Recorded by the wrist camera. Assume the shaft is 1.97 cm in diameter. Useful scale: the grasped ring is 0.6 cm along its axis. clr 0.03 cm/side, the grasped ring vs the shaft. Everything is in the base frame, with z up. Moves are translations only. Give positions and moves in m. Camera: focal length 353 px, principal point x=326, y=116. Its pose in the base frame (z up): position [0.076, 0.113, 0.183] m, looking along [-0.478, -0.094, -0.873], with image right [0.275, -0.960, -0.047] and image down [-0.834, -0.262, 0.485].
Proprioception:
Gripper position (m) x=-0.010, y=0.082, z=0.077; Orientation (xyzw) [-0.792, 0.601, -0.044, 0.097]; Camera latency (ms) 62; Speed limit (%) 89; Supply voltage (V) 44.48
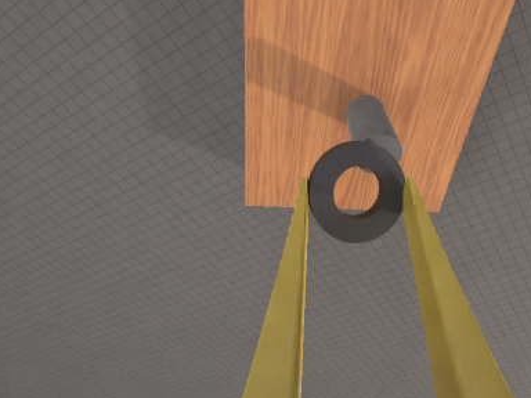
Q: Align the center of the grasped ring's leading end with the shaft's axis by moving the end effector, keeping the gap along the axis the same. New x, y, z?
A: x=0.002, y=0.074, z=0.076
